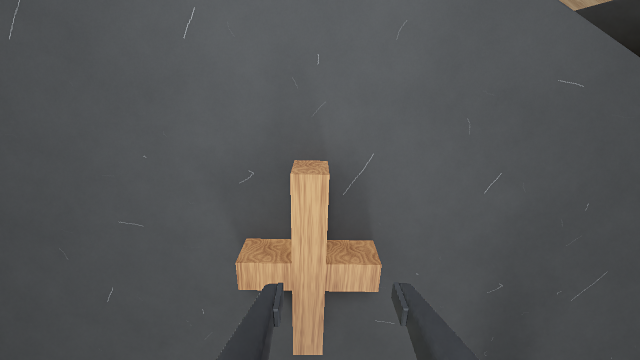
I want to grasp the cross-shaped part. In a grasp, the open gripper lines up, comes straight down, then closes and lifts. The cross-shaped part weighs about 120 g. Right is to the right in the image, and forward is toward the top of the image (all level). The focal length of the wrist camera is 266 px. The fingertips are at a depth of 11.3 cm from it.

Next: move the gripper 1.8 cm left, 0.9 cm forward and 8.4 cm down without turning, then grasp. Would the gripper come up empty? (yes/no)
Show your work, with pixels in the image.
Open fingertips: [272, 192] and [337, 192]
Their height above the table: 1.8 cm
Way in: clear.
The fingers overlap it by 1.3 cm from their tips.
Width at the pads: 2.4 cm
Once gripped, the pads press on it head-on.
Weight: about 120 g
Center of mass: [309, 264], 6.3 cm horizontally from the middle of where it's gripped
The pads can hold that.
Answer: no

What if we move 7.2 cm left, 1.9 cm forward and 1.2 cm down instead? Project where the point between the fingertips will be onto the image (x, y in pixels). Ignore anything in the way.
[174, 235]

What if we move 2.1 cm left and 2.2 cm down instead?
[292, 257]

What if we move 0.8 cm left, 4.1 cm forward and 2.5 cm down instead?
[319, 178]

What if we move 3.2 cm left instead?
[263, 290]
